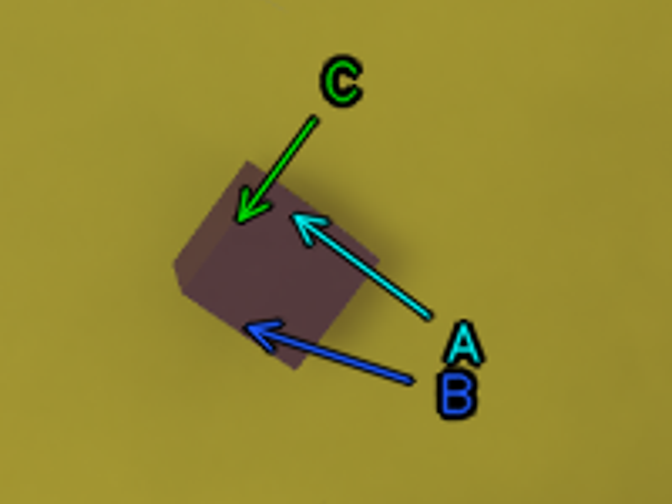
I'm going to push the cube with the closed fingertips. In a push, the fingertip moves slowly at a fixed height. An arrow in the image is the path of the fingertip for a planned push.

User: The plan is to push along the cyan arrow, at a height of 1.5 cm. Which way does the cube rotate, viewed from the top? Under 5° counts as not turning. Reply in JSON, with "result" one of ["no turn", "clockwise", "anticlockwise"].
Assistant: {"result": "anticlockwise"}
